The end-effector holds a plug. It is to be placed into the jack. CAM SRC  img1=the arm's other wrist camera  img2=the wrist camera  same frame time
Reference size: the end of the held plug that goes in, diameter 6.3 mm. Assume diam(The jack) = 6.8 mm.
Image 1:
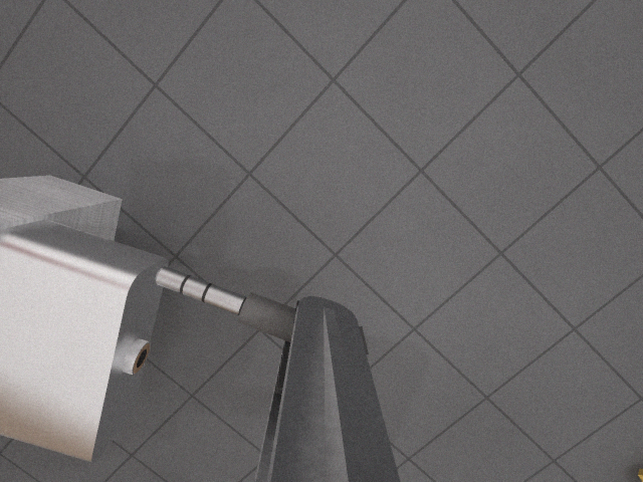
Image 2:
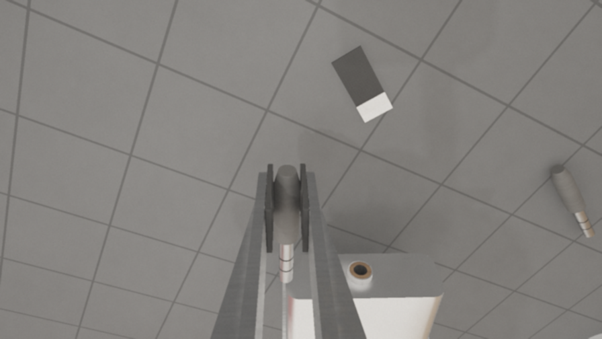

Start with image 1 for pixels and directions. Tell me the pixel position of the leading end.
[159, 274]

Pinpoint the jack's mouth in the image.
[141, 358]

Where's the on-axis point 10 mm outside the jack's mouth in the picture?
[168, 366]

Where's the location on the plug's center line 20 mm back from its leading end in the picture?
[216, 296]

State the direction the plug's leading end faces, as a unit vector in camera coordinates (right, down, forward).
[-0.94, -0.35, 0.04]

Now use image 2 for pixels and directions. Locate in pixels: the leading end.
[285, 278]

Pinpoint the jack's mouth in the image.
[360, 270]

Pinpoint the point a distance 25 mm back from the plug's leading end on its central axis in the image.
[286, 243]

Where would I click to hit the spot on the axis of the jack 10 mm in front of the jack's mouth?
[362, 255]

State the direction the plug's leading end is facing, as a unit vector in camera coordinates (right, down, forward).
[-0.03, 0.77, 0.63]

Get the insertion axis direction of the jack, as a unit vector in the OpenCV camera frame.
[-0.02, 0.83, 0.56]

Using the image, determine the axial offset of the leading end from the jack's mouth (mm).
1.3 mm

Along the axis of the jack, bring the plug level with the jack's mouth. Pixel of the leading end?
[285, 280]

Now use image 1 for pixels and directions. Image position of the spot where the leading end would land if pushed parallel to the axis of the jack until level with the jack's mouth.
[155, 273]

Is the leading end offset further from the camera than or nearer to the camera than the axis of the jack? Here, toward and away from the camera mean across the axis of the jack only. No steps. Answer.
nearer

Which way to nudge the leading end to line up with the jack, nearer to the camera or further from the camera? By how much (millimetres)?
further, 24.0 mm

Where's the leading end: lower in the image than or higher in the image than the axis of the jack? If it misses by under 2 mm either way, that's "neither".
higher

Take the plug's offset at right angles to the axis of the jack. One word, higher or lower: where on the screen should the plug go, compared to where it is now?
lower

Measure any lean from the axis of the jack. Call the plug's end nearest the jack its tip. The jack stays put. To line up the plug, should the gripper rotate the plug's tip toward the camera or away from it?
Rotate the tip 4° toward the camera.

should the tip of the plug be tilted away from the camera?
no

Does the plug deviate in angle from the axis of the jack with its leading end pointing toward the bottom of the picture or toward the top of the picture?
up

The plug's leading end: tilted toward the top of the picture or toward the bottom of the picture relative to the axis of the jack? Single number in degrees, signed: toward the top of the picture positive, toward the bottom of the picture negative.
3

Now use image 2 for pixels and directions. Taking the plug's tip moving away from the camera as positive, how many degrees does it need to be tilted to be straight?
-5°
